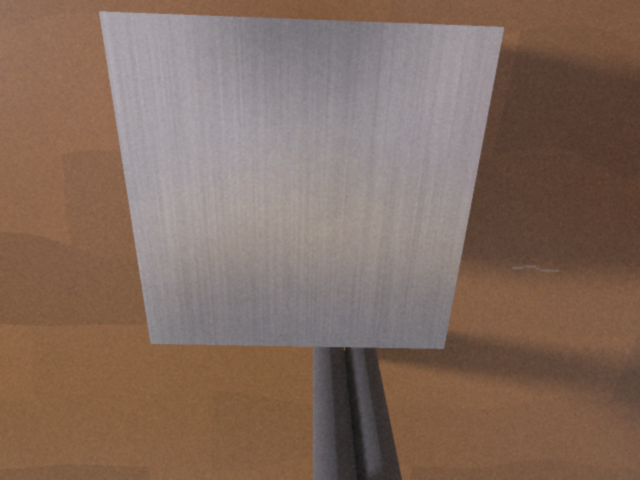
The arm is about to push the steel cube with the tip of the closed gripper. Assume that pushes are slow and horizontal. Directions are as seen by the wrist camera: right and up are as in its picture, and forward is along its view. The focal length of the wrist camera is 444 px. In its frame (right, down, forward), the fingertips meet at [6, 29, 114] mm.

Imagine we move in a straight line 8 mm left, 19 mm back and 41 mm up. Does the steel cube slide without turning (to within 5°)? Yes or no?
Yes

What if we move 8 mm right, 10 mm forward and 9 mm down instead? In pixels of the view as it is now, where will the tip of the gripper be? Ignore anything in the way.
[371, 375]

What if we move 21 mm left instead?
[263, 353]
